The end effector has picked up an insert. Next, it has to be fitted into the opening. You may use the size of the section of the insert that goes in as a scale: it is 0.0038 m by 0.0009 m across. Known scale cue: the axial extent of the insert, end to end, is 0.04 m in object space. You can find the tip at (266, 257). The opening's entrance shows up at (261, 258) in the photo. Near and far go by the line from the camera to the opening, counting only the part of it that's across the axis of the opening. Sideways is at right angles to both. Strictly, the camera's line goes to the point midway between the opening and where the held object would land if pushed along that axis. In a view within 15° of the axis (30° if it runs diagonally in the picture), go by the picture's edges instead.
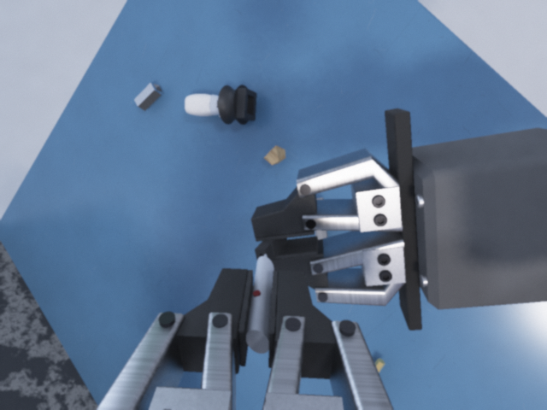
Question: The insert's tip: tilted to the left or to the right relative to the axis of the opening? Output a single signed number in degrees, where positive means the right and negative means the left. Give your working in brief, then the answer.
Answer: Tip at (266, 257)
30 mm back along its center line: (260, 315)
If it were straight, that would be at (230, 302)
The difference has a component of 31.7 px to the right
At about 3.03 px/mm, that's 31.7 / 3.03 = 10.5 mm
Its tail end leans asin(10.5 / 30) = 20° that way, so its tip points to the left
=> -20

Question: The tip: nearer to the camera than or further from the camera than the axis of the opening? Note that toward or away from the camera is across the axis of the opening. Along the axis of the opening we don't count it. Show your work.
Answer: Tip at (266, 257), opening at (261, 258)
Gap along the axis ≈ 3.0 mm
Pushed straight in, it lands at (269, 253)
Its miss has a component of 8.1 px nearer to the camera
Scale that way ≈ 1.86 px/mm
Offset = 8.1 / 1.86 = 4.4 mm
=> Nearer

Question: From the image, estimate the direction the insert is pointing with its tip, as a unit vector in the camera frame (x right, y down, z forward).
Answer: [0.05, -0.50, 0.86]
